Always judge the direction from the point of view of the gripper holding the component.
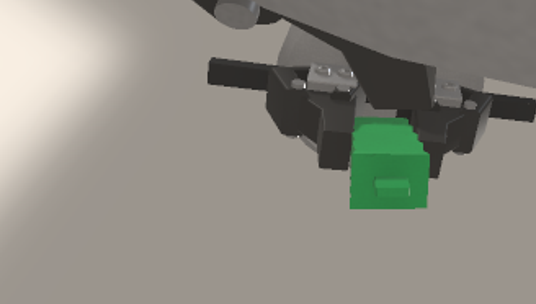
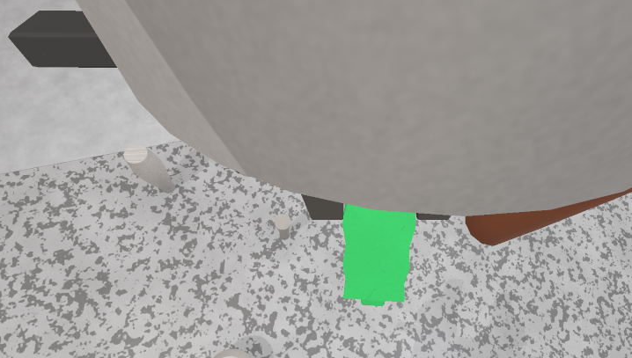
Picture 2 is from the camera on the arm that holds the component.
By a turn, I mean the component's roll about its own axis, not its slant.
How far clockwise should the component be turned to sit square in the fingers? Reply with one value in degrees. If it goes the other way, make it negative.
-5
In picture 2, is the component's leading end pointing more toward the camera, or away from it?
away
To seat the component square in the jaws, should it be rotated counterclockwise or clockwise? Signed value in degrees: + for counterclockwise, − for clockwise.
5
